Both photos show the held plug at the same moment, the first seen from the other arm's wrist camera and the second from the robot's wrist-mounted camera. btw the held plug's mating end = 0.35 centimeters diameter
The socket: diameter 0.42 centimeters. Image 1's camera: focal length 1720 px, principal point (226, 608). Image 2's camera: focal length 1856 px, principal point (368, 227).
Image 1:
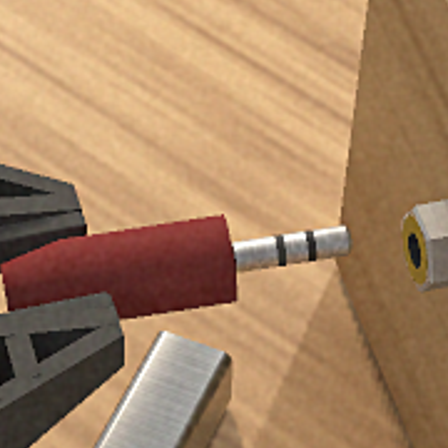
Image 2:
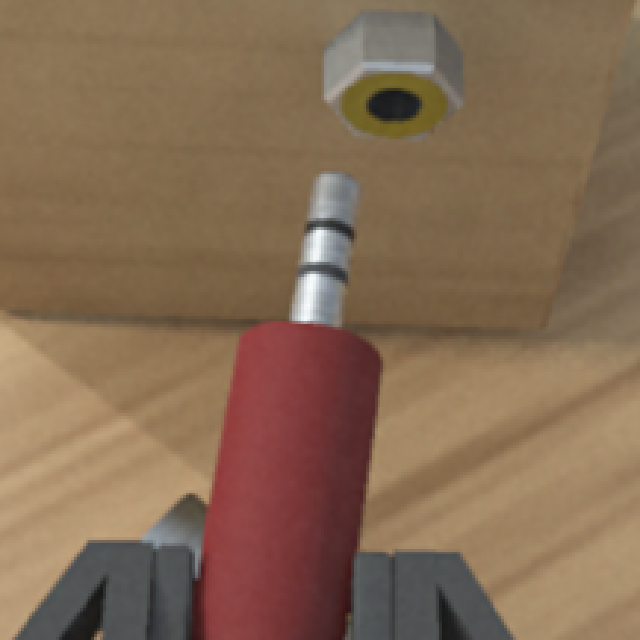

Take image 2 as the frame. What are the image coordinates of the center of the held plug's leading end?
(338, 180)
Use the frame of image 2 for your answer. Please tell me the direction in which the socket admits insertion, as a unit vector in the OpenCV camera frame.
[0.01, -0.83, 0.55]
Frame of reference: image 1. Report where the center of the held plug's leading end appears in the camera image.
(349, 239)
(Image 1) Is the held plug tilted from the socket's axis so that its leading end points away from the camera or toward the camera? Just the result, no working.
toward
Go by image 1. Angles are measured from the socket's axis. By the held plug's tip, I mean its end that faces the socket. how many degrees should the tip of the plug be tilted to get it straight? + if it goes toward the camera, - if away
-7°
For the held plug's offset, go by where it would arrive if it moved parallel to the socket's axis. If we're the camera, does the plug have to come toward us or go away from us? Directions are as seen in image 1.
toward us
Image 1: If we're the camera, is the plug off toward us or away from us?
away from us
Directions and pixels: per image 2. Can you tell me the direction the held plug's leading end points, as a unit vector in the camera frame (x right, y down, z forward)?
[0.12, -0.86, 0.50]
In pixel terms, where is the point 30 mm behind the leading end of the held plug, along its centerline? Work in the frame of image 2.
(274, 582)
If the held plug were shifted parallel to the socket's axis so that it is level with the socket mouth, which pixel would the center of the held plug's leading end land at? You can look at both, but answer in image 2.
(339, 107)
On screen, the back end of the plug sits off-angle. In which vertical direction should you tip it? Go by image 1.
Down
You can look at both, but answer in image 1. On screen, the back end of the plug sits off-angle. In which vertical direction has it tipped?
Up
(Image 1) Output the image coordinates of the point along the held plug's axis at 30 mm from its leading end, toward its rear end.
(90, 280)
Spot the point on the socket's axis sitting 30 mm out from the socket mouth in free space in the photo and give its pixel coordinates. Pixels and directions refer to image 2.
(392, 479)
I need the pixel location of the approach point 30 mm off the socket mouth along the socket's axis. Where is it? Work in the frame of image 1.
(160, 302)
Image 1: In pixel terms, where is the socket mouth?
(415, 250)
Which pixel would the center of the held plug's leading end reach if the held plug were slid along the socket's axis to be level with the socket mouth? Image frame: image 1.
(403, 228)
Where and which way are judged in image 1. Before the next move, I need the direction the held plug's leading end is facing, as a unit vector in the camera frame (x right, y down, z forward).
[0.98, -0.17, 0.06]
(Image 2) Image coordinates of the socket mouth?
(394, 105)
